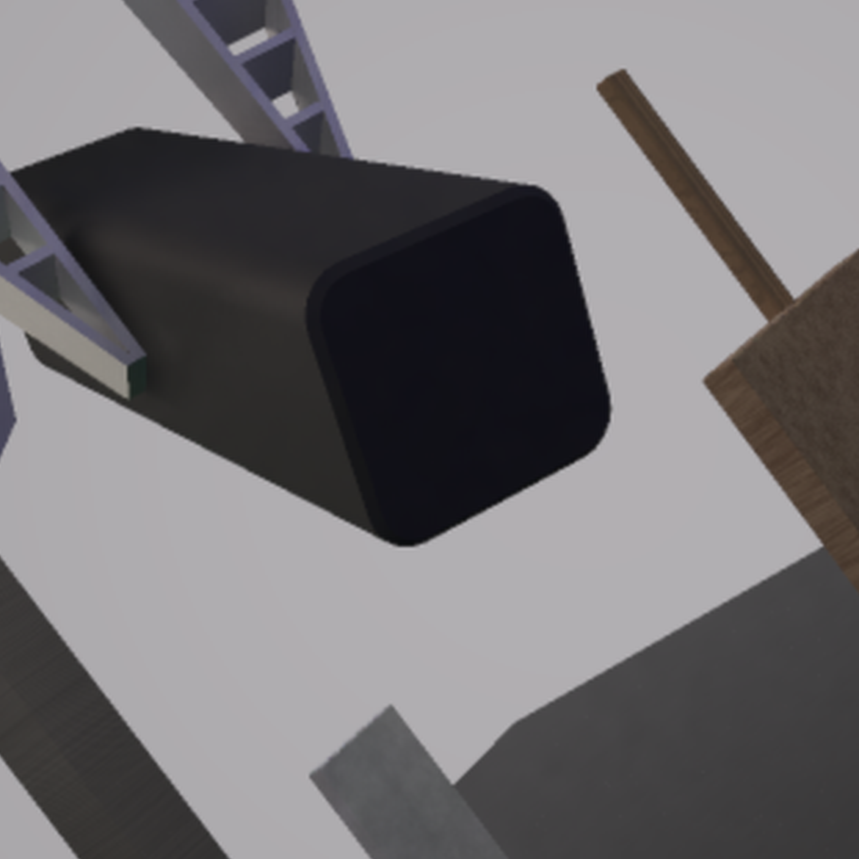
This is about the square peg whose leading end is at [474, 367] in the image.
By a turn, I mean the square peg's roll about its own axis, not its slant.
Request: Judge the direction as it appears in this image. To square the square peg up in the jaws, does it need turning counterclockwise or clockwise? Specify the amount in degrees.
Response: 6.5 degrees counterclockwise
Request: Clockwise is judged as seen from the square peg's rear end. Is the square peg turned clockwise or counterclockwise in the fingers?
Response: counterclockwise
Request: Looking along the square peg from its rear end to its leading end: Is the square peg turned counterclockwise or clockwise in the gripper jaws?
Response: counterclockwise
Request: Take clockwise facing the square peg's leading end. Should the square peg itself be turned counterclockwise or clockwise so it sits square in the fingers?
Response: counterclockwise
